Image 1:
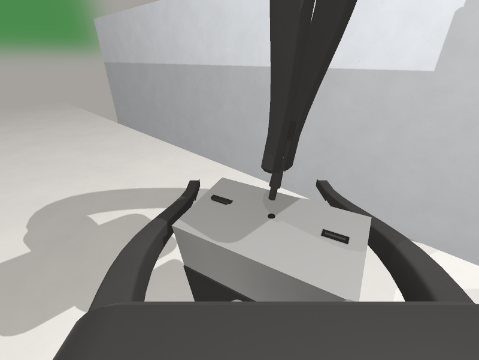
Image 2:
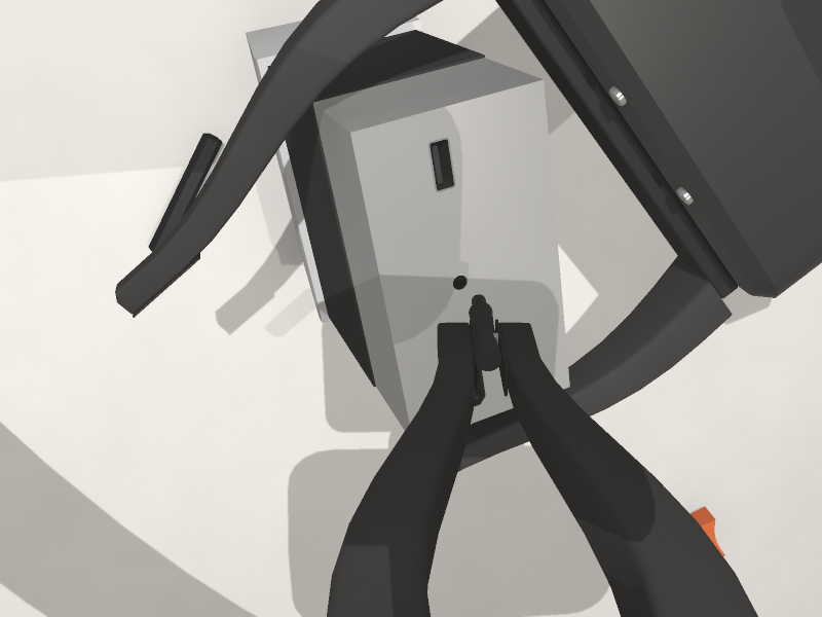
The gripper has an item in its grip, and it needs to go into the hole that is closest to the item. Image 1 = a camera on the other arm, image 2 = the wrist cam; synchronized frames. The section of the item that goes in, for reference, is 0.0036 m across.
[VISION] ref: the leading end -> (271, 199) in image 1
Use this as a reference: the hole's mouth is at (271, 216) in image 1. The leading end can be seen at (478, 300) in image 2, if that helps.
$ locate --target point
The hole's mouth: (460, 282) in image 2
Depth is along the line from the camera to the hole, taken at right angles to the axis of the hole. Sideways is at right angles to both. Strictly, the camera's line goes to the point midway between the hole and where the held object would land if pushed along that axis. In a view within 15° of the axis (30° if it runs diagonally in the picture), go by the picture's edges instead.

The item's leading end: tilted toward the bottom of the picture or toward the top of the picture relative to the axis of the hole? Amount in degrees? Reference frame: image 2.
up, 15°
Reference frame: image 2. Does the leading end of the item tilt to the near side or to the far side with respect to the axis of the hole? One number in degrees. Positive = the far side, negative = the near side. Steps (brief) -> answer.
Leading end at (478, 300)
30 mm back along its center line: (488, 357)
If it were straight, that would be at (535, 355)
The difference has a component of 26.4 px to the near side
At about 3.54 px/mm, that's 26.4 / 3.54 = 7.5 mm
Its back end leans asin(7.5 / 30) = 14° that way, so its leading end points to the far side
Answer: 14
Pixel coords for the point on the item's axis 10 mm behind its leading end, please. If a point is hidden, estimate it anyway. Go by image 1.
(275, 180)
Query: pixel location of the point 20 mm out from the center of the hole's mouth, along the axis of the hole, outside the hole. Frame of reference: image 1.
(271, 186)
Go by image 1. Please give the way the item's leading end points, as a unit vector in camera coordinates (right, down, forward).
[-0.17, 0.94, 0.31]
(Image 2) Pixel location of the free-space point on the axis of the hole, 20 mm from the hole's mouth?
(493, 314)
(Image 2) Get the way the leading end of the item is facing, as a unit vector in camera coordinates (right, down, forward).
[0.00, -0.43, 0.90]
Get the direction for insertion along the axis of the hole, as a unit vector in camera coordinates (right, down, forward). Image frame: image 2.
[-0.35, -0.41, 0.84]
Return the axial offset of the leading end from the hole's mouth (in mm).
11.7 mm
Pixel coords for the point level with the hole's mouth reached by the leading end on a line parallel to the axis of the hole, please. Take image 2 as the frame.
(459, 282)
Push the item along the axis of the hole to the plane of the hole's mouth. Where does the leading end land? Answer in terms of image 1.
(271, 216)
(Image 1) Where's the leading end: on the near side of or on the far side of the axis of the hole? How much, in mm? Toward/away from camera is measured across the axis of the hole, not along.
far side, 0.1 mm
